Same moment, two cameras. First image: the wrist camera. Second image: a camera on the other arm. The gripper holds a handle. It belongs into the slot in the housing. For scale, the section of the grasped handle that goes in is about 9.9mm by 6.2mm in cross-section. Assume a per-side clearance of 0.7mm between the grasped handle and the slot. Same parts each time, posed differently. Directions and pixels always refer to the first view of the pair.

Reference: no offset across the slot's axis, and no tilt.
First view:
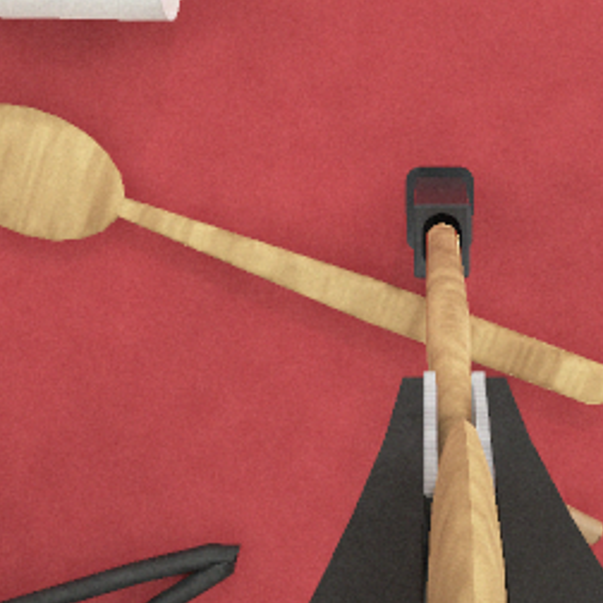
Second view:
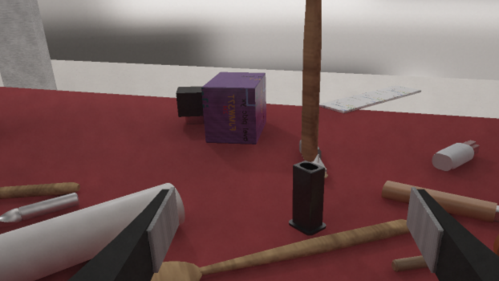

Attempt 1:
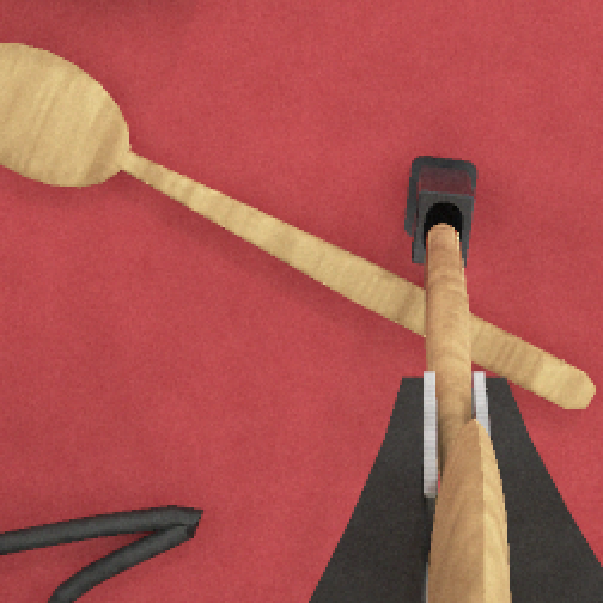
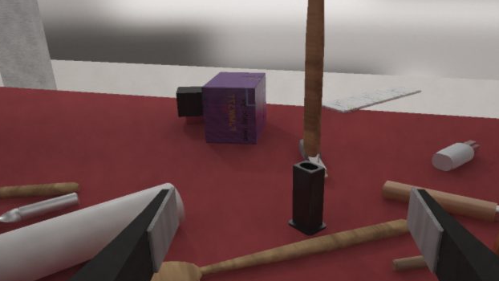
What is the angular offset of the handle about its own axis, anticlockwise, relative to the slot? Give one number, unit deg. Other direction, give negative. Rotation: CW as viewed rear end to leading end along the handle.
2.6
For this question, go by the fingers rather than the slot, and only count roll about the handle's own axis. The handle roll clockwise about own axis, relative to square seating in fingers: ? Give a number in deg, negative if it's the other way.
4.1
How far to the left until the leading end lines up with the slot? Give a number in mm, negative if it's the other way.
-0.2
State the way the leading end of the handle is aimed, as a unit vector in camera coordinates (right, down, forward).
[0.00, -0.28, 0.96]
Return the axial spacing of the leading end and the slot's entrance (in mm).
6.7 mm

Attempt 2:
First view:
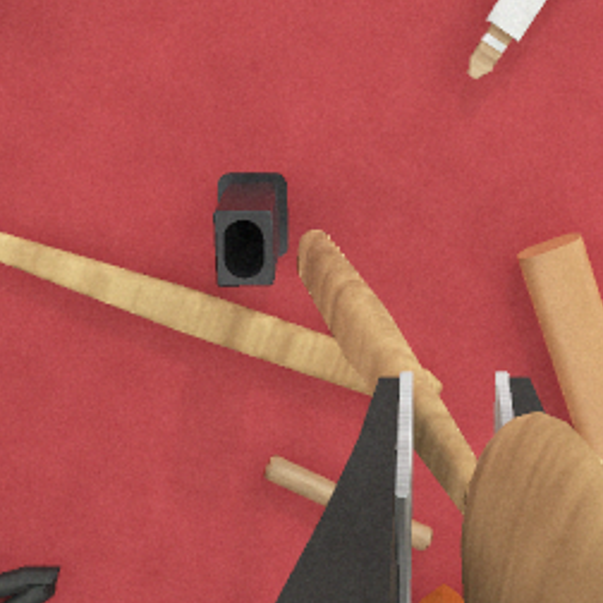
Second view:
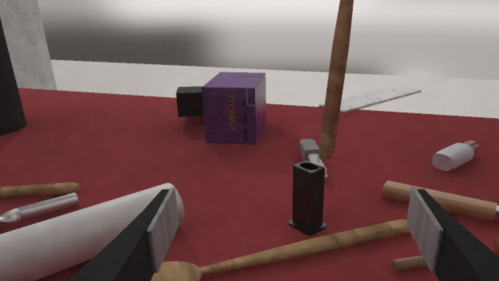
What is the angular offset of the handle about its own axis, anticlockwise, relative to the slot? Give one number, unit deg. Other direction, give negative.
-9.8
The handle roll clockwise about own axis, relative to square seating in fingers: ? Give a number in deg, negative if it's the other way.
9.7
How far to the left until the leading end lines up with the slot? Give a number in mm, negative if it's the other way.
12.7
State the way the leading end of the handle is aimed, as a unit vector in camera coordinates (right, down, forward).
[-0.22, -0.26, 0.94]
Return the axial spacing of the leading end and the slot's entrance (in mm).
1.6 mm

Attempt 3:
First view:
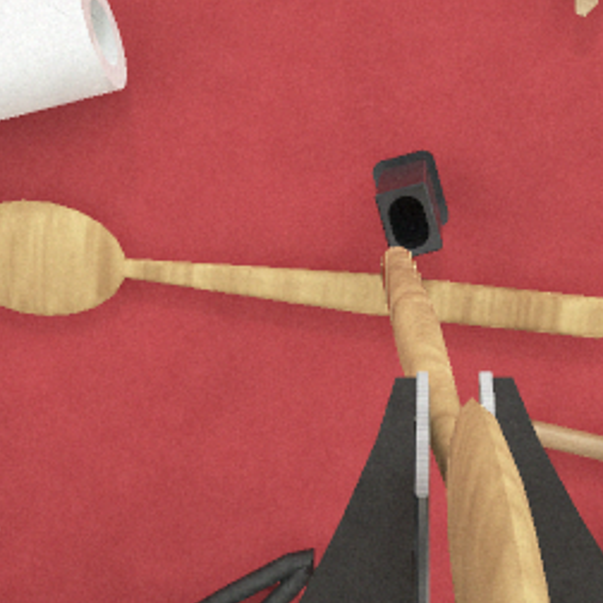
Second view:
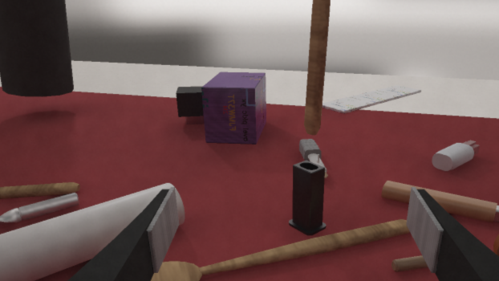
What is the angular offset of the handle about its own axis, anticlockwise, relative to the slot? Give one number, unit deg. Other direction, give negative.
-11.2
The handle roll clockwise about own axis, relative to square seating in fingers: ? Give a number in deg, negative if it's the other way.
-3.9
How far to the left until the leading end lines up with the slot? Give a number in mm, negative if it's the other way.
-2.0
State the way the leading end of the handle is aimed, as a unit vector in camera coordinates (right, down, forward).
[-0.08, -0.23, 0.97]
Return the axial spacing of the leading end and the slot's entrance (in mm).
20.4 mm

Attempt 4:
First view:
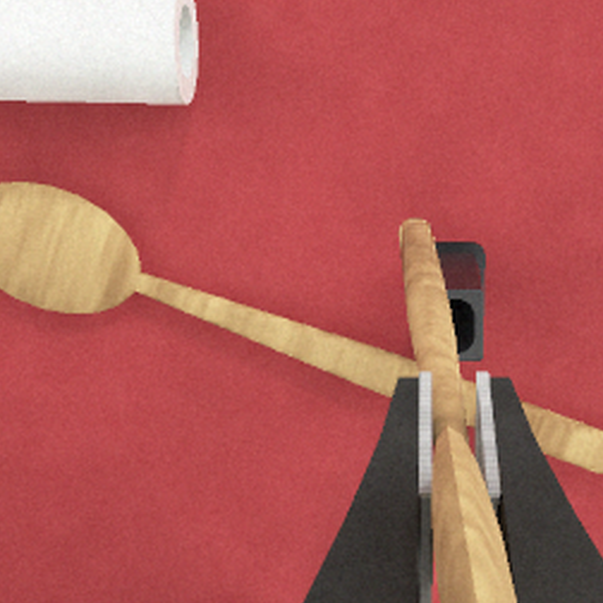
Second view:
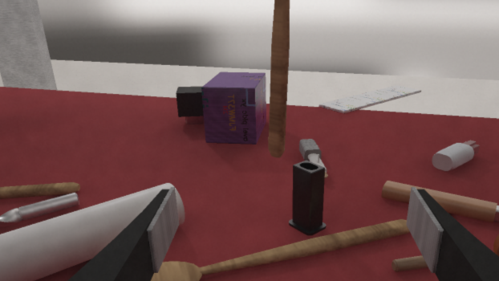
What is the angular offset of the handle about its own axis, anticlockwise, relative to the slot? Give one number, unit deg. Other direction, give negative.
9.9
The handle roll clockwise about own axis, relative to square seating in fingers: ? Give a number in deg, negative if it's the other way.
-9.9
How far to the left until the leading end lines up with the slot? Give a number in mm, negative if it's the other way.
-7.7
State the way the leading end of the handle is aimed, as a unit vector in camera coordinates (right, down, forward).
[-0.04, -0.29, 0.96]
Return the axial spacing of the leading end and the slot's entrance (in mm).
2.5 mm

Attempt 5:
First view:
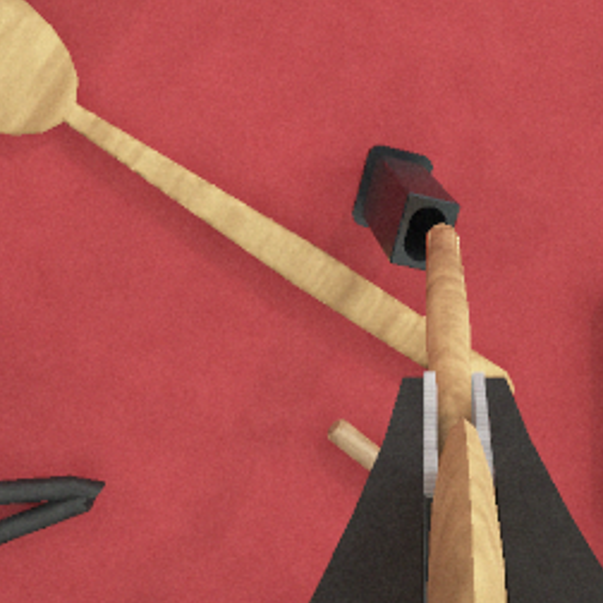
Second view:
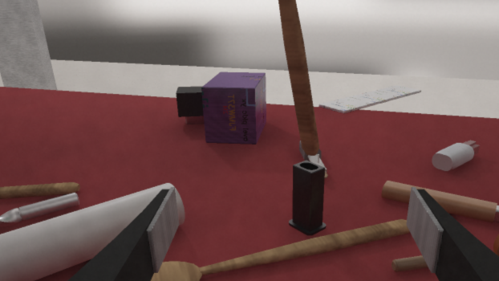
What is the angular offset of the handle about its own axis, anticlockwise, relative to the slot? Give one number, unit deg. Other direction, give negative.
15.5
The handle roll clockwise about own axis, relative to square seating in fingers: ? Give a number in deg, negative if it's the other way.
0.0
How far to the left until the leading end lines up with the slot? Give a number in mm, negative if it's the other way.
1.9
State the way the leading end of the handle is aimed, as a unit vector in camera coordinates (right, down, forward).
[0.00, -0.28, 0.96]
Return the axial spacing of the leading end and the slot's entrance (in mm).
6.7 mm
